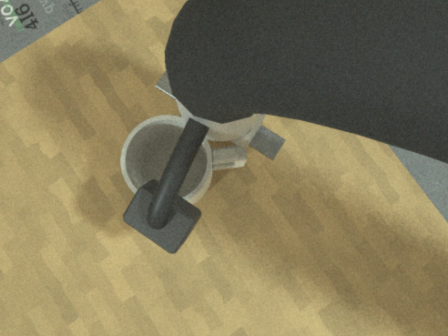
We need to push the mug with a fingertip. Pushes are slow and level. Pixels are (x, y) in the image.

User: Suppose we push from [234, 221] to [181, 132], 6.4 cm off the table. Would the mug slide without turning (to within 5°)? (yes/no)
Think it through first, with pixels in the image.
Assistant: In the image, it goes mostly up.
The center of mass is at [179, 165]. Projected to the push's height, it's at [176, 162].
The push's line passes right of the center of mass.
Pushing up, right of the center of mass, turns it counterclockwise.
Answer: no
